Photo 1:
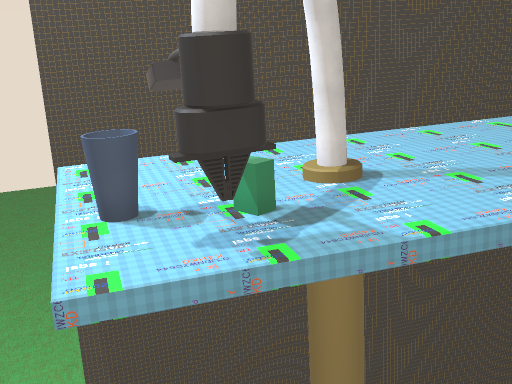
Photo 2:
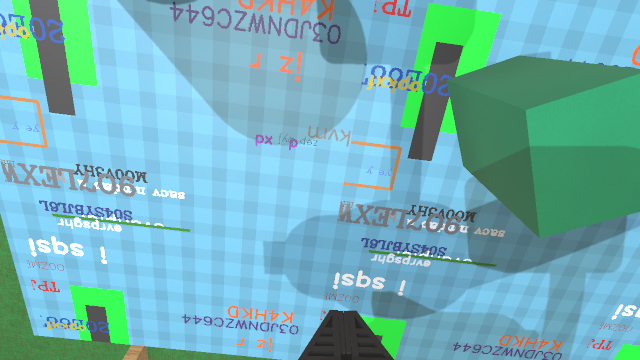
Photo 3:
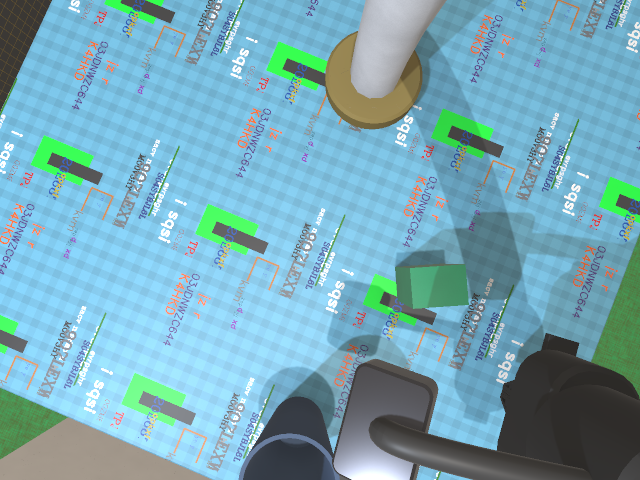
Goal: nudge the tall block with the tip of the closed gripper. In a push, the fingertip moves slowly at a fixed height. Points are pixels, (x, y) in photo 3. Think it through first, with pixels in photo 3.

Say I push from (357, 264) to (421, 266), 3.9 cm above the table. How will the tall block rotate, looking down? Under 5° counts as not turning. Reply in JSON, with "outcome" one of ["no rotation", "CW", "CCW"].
Center of mass: (428, 284)
Looking along the push, its line passes 1.5 cm left of the center of mass.
Pushing on the left turns it clockwise.
Answer: {"outcome": "CW"}
